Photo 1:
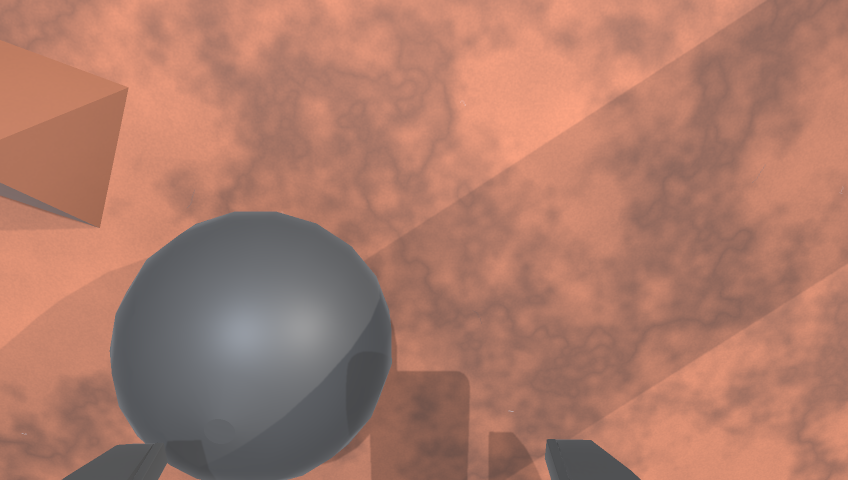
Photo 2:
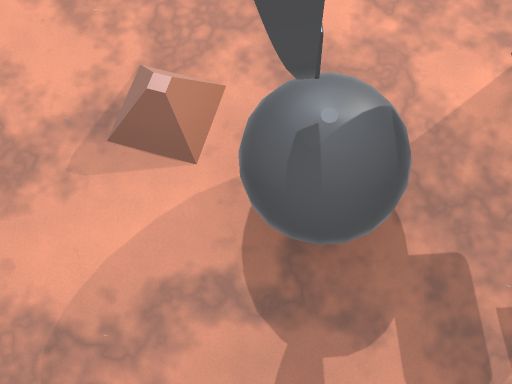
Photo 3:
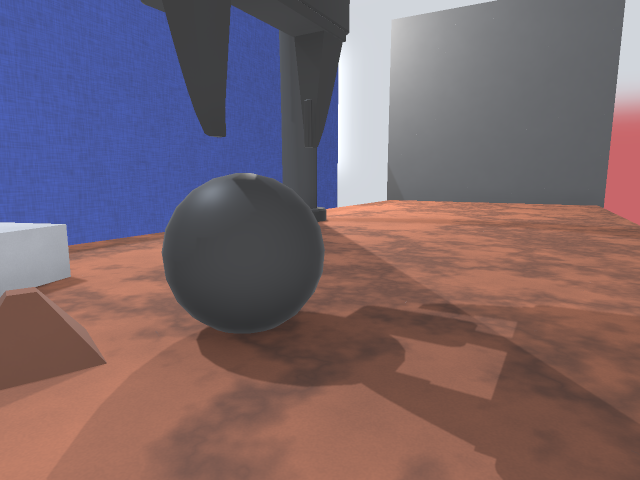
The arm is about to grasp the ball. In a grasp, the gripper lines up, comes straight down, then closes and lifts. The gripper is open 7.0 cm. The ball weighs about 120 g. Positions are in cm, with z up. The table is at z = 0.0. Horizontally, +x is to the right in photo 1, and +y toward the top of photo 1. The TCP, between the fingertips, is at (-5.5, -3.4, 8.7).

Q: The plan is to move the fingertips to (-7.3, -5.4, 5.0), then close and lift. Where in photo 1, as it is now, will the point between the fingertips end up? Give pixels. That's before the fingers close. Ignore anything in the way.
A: (303, 409)

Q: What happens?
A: A finger hits the ball on the way in.
